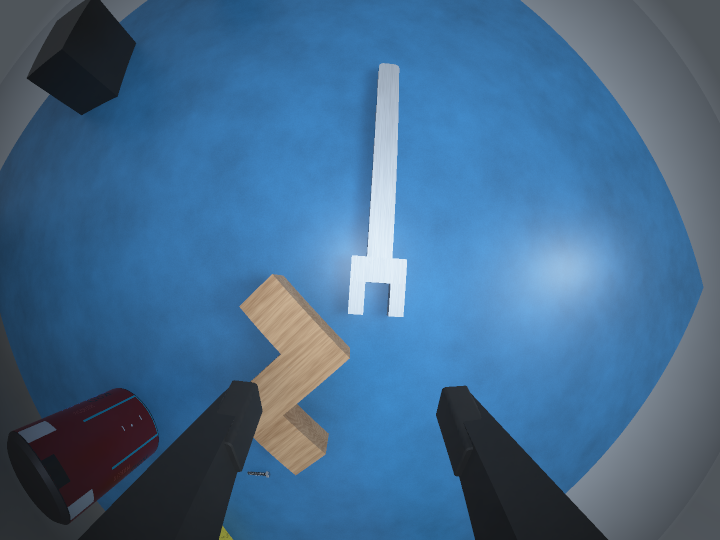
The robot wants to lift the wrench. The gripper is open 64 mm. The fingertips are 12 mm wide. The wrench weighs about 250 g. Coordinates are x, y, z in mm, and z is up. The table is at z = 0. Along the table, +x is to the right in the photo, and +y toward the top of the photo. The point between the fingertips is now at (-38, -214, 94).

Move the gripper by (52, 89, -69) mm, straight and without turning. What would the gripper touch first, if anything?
Nothing

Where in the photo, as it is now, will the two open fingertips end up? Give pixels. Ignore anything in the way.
(384, 201) and (485, 209)

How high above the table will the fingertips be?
25 mm
